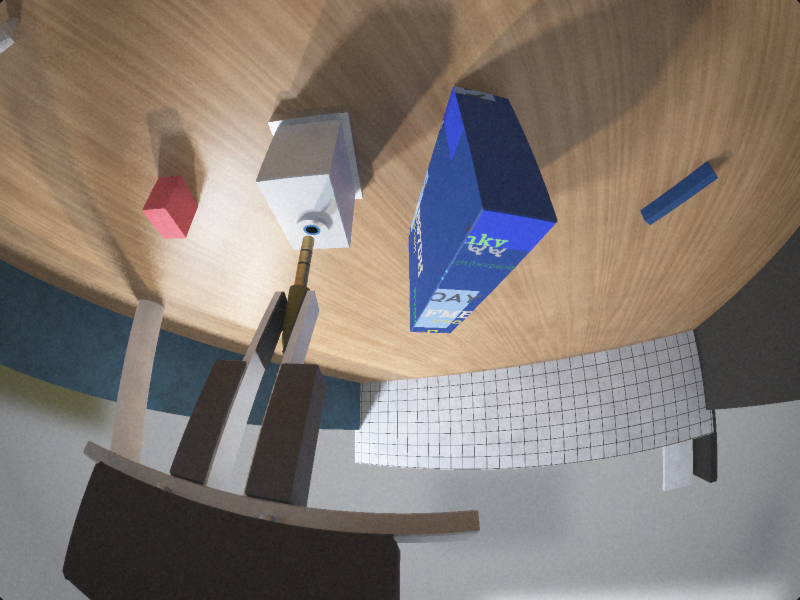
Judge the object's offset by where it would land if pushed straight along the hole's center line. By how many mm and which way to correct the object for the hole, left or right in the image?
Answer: 0.8 mm right

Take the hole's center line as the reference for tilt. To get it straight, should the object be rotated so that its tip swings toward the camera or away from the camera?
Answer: Toward the camera
